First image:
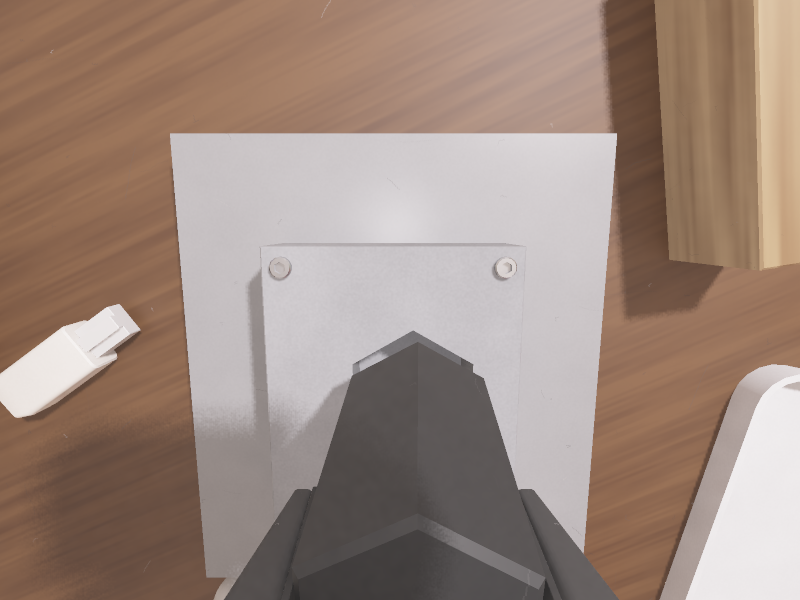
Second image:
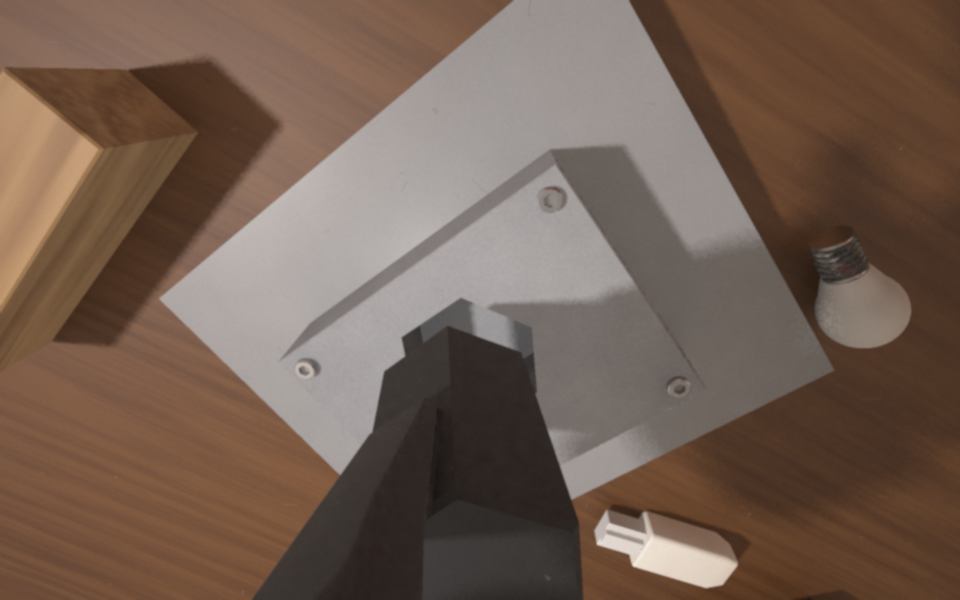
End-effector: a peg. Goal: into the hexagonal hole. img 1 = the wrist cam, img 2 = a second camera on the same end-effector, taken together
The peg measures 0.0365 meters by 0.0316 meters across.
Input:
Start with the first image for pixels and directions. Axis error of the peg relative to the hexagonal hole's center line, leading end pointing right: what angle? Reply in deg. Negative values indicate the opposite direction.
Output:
4

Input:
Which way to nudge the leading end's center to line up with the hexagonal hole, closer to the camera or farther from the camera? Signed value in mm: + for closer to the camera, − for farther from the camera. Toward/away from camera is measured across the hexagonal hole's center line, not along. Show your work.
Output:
The first image: leading end at (416, 407), hexagonal hole at (412, 397)
The second image: leading end at (457, 393), hexagonal hole at (470, 365)
Let g be the gap along the axis, d the offset away from the first image's camera, and s the offset to the right in the first image
s ≈ 0.8 mm
In the first image it looks 2.7 mm out along the axis: 0.38 g + 0.92 d - 0.01 s = 2.7
In the second image it looks 7.0 mm out along the axis: 0.51 g - 0.66 d - 0.55 s = 7.0
Solving: g = 12.0 mm, d = -2.0 mm
Answer: -2.0

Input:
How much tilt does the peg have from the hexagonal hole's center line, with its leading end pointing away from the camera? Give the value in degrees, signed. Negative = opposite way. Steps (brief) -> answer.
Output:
Leading end at (416, 407)
30 mm back along its center line: (416, 497)
If it were straight, that would be at (424, 477)
The difference has a component of 19.9 px farther from the camera
At about 5.08 px/mm, that's 19.9 / 5.08 = 3.9 mm
Its back end leans asin(3.9 / 30) = 7° that way, so its leading end points closer to the camera
Answer: -7

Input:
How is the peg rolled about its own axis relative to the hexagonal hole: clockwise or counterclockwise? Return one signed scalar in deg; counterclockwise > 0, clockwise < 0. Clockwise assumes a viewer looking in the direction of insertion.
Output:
0

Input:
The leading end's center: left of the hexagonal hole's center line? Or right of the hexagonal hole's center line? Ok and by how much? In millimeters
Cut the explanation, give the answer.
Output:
Right, 0.8 mm

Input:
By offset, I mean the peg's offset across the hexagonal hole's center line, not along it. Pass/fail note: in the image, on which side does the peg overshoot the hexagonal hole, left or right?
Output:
Right

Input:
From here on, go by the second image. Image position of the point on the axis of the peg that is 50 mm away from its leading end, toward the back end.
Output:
(471, 572)

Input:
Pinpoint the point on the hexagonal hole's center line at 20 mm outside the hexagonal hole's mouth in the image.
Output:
(463, 411)

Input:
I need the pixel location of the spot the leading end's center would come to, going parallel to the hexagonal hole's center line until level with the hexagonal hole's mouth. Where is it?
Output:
(462, 367)

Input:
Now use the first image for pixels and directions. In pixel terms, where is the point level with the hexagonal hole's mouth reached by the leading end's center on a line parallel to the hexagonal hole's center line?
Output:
(414, 390)
